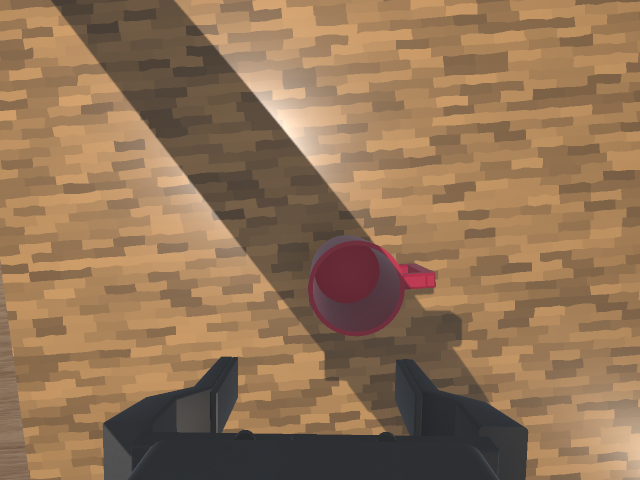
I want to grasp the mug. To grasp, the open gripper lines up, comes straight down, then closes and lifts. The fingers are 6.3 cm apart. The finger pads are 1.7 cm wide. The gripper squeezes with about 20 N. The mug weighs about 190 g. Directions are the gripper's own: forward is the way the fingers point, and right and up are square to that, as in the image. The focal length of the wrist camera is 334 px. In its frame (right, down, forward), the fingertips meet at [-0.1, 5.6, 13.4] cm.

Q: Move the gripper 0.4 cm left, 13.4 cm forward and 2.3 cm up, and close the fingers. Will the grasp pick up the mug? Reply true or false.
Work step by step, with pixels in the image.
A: Open fingertips: [273, 269] and [352, 271]
Their height above the table: 6.6 cm
Way in: clear.
The fingers overlap it by 2.2 cm from their tips.
Width at the pads: 0.7 cm
Once gripped, the pads press on it about 5° from head-on.
Weight: about 190 g
Center of mass: [357, 276], 4.0 cm horizontally from the middle of where it's gripped
The pads can hold that.
Answer: true
